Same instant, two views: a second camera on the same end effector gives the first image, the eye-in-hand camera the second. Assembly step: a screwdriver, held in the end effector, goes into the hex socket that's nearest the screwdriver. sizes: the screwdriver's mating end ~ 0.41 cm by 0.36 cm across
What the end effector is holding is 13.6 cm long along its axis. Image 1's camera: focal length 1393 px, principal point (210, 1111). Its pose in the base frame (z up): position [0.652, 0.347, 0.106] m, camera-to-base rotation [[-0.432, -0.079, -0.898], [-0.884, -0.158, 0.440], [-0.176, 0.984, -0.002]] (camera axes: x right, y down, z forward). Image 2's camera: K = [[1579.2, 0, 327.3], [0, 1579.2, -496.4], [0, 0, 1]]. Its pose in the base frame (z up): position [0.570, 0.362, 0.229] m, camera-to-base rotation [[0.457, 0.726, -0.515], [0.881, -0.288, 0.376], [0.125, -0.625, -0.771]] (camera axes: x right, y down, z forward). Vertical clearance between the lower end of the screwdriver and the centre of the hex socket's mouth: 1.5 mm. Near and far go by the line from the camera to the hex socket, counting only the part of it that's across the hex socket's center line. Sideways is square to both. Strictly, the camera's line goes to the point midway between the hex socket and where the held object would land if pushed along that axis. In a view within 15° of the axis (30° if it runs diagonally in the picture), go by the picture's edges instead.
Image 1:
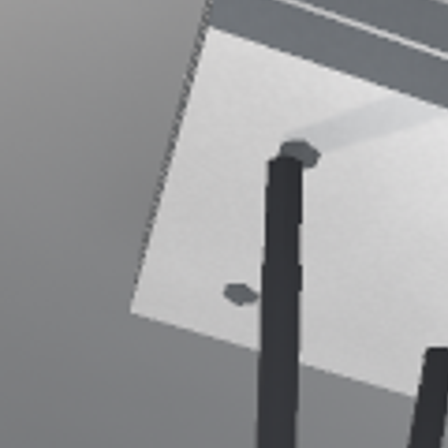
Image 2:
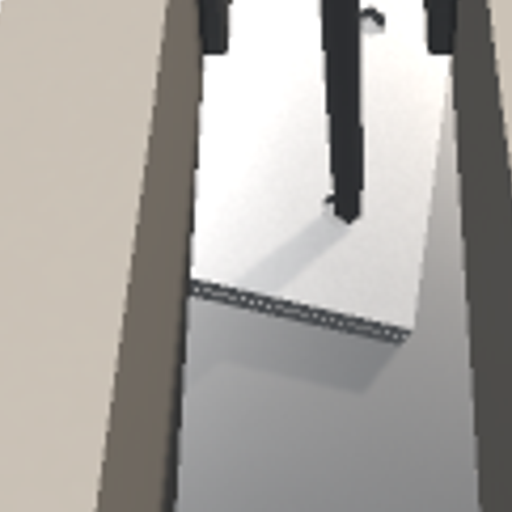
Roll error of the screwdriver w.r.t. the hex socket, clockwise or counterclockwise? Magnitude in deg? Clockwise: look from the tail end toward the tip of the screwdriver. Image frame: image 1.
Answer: Hard to tell from this view: somewhere between 9 degrees clockwise and 22 degrees counterclockwise. A closer look or another angle would help.
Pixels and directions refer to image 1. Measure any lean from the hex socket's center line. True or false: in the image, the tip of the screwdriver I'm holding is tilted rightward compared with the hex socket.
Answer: False
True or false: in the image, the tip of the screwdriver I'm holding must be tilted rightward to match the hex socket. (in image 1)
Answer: True
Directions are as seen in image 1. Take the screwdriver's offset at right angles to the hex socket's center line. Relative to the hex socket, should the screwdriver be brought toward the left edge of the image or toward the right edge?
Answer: It should be brought toward the right edge.
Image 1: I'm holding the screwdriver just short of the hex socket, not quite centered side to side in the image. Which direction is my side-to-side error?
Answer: Leftward.
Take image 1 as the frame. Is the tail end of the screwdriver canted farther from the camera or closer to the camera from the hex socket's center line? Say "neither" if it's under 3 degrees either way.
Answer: neither
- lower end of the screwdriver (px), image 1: (284, 165)
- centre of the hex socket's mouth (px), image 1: (298, 155)
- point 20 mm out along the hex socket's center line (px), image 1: (263, 351)
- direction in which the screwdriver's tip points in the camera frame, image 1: [0.03, -1.00, -0.03]
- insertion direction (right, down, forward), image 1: [0.18, -0.98, 0.00]
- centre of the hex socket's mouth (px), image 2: (338, 209)
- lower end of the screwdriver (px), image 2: (348, 208)
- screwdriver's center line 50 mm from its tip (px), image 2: (342, 61)
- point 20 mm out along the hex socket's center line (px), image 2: (359, 163)
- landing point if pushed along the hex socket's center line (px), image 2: (347, 211)
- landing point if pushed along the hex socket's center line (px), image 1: (287, 150)
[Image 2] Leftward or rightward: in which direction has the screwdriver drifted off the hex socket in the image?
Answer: Rightward
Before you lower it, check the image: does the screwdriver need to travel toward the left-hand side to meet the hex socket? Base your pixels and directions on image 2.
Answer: Yes
